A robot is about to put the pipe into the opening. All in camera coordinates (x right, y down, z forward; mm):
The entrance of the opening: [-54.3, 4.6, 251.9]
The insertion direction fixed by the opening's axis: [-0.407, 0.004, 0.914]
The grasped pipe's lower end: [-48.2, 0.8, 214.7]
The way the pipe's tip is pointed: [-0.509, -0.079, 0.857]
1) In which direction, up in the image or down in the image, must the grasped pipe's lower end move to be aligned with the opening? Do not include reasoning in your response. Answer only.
down
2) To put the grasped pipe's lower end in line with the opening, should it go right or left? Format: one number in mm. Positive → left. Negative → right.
-9.6
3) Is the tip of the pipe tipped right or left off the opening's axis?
left
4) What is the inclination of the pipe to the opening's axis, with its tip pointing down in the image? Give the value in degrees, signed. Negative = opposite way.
-5
